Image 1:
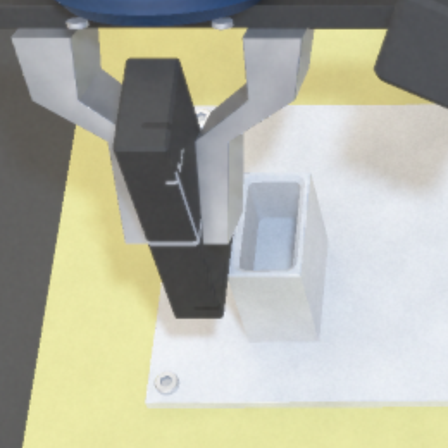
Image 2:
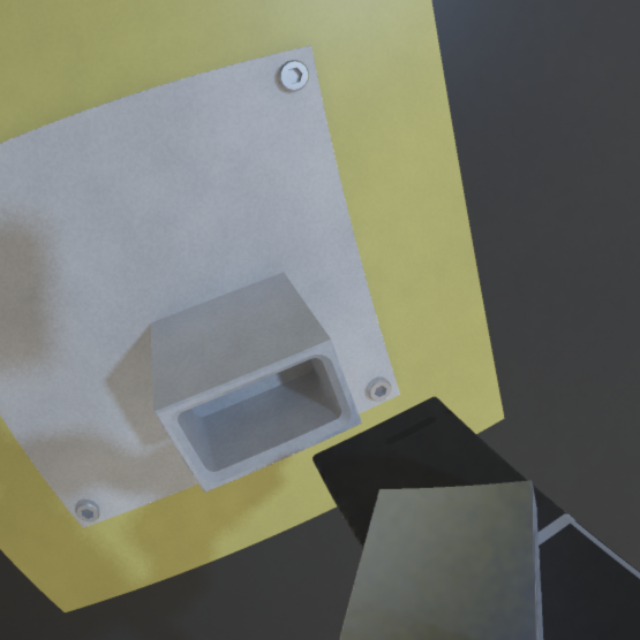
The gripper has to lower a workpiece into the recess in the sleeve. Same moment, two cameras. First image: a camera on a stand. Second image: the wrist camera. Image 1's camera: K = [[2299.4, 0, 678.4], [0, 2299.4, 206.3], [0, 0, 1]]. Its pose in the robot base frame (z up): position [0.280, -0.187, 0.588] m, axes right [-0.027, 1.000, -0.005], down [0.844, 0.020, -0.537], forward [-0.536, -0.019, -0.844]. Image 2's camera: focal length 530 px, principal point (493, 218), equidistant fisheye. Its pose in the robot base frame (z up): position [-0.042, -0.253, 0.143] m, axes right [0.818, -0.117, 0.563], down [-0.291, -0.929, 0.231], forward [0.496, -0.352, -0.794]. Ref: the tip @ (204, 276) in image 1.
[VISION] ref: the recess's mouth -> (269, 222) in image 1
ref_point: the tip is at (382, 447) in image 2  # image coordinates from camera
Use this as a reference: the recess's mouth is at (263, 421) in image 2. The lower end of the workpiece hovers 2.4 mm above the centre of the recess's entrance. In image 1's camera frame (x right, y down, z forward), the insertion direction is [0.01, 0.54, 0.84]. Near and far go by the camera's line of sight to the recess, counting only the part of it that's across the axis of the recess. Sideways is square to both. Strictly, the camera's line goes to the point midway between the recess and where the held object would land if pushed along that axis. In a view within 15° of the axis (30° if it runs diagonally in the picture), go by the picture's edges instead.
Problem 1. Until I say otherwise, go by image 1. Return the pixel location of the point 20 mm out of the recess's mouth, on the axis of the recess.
(257, 182)
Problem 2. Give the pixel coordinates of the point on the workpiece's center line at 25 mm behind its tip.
(188, 227)
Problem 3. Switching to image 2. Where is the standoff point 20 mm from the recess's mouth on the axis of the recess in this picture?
(295, 496)
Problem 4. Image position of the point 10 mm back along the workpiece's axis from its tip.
(406, 477)
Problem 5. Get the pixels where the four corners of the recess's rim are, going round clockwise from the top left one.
(174, 419), (322, 358), (346, 420), (210, 479)
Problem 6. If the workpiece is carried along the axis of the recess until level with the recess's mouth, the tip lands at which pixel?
(377, 440)
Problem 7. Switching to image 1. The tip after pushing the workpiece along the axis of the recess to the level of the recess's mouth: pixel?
(206, 281)
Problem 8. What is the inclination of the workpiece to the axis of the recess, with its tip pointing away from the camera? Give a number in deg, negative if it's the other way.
1
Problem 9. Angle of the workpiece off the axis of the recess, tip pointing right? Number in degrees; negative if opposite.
0
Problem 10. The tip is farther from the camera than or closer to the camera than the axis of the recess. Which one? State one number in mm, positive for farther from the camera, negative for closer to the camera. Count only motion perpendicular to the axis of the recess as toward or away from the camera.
-11.7
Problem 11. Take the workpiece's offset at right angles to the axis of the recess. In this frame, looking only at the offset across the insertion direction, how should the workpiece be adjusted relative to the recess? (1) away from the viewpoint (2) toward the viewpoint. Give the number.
1
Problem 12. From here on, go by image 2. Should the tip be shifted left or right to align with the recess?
left
